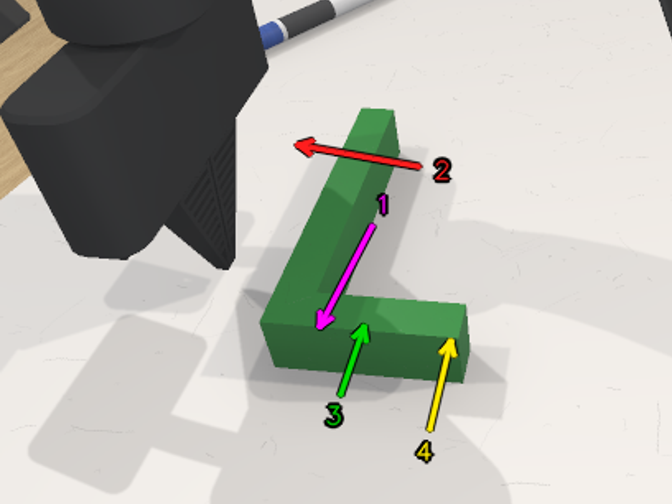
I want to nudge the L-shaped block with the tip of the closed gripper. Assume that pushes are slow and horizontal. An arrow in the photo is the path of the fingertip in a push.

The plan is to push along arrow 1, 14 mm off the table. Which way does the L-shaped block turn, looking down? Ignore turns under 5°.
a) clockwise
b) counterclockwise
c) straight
c

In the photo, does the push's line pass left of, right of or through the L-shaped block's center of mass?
Through it

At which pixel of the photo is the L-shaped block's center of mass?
(354, 252)

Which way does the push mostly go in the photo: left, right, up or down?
down
